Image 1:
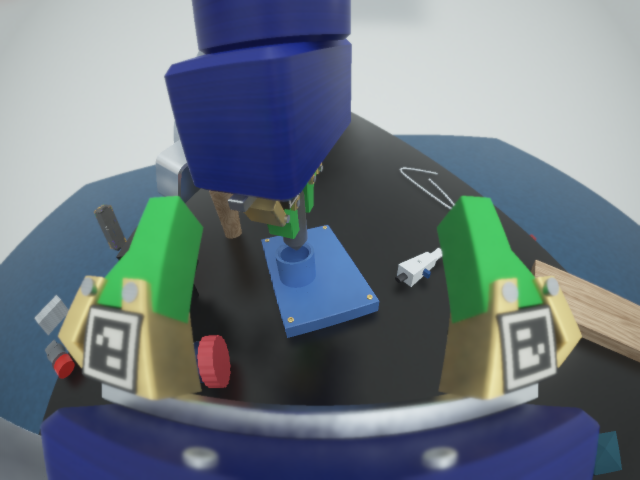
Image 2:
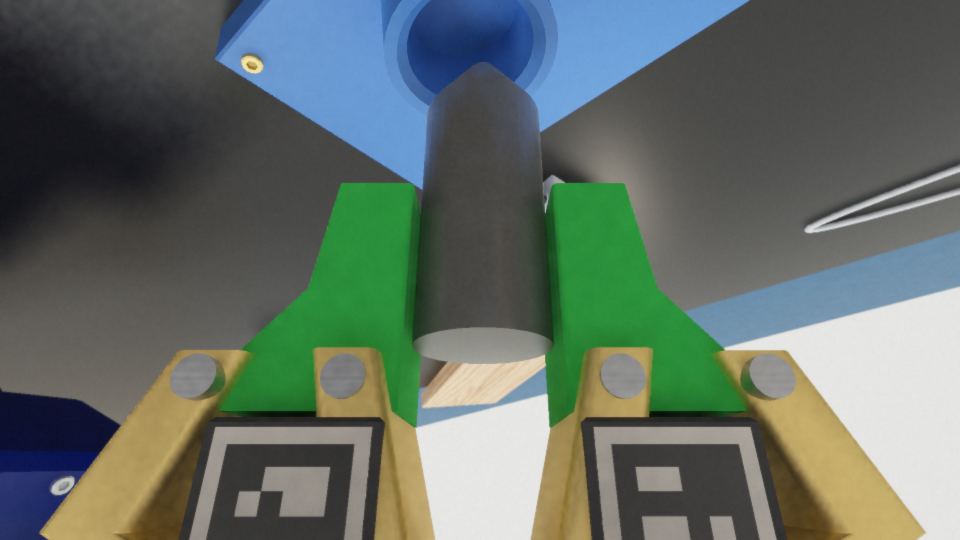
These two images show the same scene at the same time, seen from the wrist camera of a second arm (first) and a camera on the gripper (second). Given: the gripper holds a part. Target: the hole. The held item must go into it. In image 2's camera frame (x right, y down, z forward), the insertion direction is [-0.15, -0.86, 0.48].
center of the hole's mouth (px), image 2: (472, 56)
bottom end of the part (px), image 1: (296, 248)
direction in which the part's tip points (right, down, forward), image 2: [0.00, -0.91, 0.42]
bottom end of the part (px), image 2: (482, 72)

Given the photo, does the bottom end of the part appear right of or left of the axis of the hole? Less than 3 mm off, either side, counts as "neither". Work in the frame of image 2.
neither

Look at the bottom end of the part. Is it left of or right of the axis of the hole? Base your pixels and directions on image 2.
right
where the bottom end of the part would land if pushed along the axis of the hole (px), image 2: (480, 63)
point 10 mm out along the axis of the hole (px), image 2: (480, 95)
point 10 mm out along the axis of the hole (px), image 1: (292, 241)

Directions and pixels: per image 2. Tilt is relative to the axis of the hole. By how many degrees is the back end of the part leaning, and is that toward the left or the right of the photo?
9.0°, toward the left.

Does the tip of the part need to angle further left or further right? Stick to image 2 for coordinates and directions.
Further left
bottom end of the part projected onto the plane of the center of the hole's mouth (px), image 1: (297, 250)

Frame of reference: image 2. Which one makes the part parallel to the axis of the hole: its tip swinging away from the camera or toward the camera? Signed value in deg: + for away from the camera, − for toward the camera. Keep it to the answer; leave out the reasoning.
3.0

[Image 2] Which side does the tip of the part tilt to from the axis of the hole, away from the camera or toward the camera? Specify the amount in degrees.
3.0 deg toward
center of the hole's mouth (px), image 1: (294, 251)

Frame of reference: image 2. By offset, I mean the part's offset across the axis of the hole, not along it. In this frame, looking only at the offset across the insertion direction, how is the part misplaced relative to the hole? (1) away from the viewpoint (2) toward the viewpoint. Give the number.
1

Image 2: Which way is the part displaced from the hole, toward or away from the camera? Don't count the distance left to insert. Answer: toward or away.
away
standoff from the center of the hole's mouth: 2 mm
